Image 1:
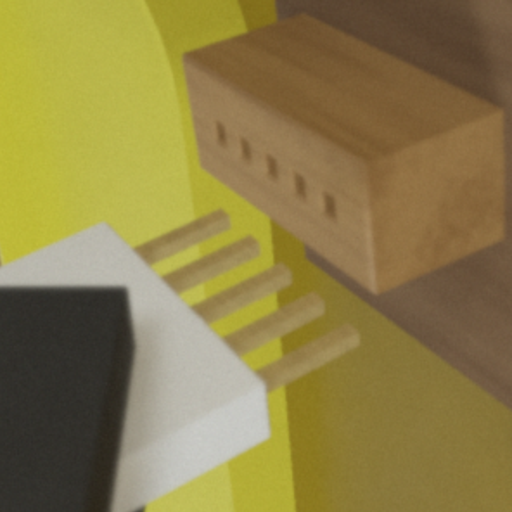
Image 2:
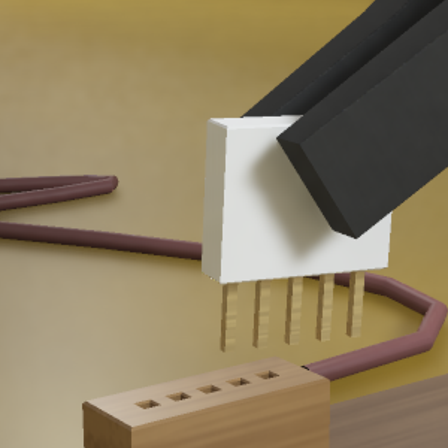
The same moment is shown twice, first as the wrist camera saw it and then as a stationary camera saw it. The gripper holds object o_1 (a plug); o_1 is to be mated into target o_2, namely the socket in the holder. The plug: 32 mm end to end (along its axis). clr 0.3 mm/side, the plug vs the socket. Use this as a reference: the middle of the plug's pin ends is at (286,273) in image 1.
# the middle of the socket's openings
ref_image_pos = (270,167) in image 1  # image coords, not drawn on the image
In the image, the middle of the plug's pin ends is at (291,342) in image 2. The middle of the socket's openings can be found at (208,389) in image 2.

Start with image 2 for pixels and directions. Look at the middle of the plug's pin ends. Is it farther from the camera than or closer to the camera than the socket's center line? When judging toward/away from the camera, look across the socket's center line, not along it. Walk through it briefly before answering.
Image 2: leading end at (291,342), socket at (208,389)
Image 1: leading end at (286,273), socket at (270,167)
Let g be the gap along the axis, d the offset away from image 2's camera, and s the offset to the right in image 2
s ≈ 11.8 mm
In image 2 it looks 6.4 mm out along the axis: 0.94 g + 0.34 d - 0.01 s = 6.4
In image 1 it looks 1.9 mm out along the axis: 0.91 g - 0.37 d - 0.18 s = 1.9
Solving: g = 5.8 mm, d = 3.3 mm
Answer: farther
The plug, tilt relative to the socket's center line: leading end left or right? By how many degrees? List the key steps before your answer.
Leading end at (291,342)
20 mm back along its center line: (299,206)
If it were straight, that would be at (292,205)
The difference has a component of 7.6 px right
At about 7.22 px/mm, that's 7.6 / 7.22 = 1.1 mm
Its back end leans asin(1.1 / 20) = 3° that way, so its leading end points left
Answer: 3 degrees left
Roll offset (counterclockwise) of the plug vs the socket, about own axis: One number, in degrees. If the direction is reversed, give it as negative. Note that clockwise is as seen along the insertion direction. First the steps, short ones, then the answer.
Across its leading end, its midline runs from (222,351) to (357,335)
Matched to the socket, that would run from (228,354) to (350,331)
So it's rolled about 9° clockwise
Answer: -9
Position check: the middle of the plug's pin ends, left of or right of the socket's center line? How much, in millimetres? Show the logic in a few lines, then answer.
Leading end at (291,342), socket at (208,389)
Gap along the axis ≈ 5.7 mm
Pushed straight in, it lands at (291,380)
Its miss has a component of 82.7 px right
Scale that way ≈ 7.03 px/mm
Offset = 82.7 / 7.03 = 11.8 mm
Answer: 11.8 mm right
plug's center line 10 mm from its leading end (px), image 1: (191,319)
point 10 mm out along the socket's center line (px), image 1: (178,202)
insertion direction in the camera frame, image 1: [0.84, -0.40, 0.37]
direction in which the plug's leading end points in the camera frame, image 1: [0.82, -0.44, 0.37]
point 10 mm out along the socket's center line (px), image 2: (207,321)
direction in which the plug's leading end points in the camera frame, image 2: [-0.05, 0.95, 0.29]
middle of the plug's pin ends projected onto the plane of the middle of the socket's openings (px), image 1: (339,250)
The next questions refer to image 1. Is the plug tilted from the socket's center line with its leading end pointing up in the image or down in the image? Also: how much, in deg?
3 degrees up
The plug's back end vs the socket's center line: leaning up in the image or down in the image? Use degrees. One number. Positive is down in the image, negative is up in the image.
3
